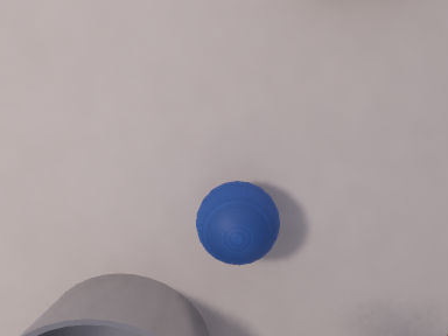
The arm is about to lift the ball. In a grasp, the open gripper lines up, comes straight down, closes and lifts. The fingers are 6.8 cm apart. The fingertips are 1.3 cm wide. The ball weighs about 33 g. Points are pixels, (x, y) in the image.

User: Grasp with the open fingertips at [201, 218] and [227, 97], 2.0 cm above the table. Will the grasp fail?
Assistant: Yes
